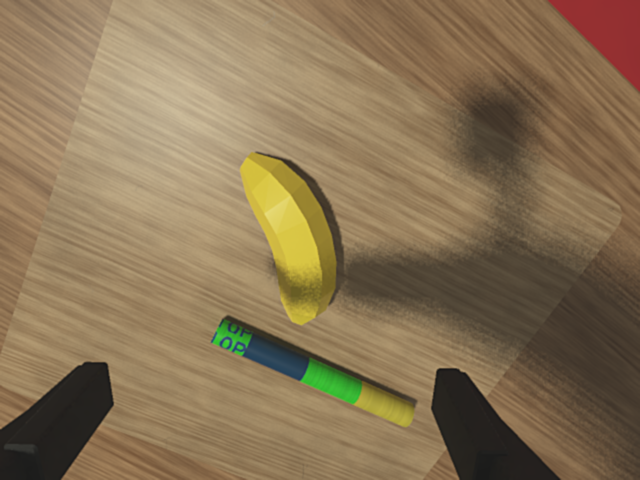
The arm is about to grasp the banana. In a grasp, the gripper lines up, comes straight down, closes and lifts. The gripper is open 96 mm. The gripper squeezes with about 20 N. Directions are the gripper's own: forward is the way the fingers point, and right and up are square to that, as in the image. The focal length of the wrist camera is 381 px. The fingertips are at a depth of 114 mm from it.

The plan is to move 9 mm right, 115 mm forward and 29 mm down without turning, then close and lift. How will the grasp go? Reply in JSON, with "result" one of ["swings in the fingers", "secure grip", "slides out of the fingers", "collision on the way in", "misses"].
{"result": "secure grip"}
